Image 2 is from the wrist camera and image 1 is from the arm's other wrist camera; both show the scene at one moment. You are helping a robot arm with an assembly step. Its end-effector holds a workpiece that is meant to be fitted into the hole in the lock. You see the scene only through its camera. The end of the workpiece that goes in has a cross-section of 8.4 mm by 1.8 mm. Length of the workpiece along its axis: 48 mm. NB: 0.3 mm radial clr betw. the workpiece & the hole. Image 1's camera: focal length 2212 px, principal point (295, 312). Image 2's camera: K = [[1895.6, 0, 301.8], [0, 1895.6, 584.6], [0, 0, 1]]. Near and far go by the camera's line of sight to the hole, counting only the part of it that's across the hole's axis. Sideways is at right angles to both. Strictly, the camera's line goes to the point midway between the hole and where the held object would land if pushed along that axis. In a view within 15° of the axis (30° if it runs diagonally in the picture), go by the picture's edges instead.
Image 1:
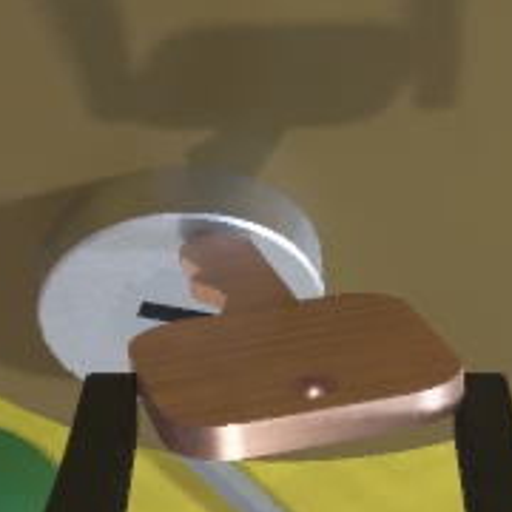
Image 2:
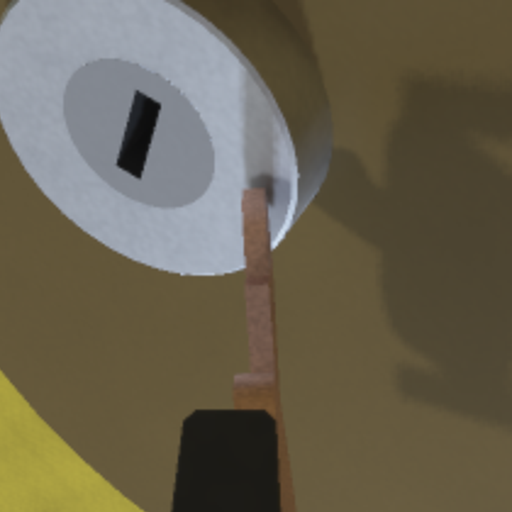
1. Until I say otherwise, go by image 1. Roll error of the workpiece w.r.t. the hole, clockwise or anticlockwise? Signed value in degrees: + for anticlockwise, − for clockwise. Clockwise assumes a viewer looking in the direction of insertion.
19.1
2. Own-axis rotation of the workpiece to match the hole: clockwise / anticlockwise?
Clockwise
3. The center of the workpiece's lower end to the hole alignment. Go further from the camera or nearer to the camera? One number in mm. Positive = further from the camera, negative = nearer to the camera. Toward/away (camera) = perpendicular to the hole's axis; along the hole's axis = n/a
11.2
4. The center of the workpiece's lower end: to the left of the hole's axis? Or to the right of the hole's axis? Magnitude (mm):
Right, 2.2 mm
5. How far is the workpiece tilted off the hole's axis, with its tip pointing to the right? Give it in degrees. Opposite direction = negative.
-10.9
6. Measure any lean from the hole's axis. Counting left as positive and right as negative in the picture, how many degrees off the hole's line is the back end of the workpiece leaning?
-10.9°
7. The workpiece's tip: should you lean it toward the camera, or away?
toward
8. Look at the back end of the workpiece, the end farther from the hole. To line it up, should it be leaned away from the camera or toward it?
Away
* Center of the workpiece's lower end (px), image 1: (201, 245)
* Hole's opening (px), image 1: (182, 315)
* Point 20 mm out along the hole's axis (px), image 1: (188, 473)
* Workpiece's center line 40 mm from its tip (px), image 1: (304, 388)
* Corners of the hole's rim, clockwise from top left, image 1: (142, 300), (228, 315), (220, 331), (136, 316)
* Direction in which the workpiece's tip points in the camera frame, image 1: [-0.25, -0.32, 0.92]
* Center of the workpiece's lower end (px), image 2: (255, 198)
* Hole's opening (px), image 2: (138, 135)
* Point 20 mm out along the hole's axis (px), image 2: (10, 281)
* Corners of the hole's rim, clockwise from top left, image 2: (136, 88), (162, 104), (140, 179), (116, 165)
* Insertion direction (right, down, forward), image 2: [0.44, -0.69, 0.57]
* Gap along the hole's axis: 0.8 mm
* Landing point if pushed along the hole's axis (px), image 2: (259, 192)
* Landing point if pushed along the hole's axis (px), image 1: (201, 238)
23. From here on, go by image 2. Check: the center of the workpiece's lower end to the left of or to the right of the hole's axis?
Right
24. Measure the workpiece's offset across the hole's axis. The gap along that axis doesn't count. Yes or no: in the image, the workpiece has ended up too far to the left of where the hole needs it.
No
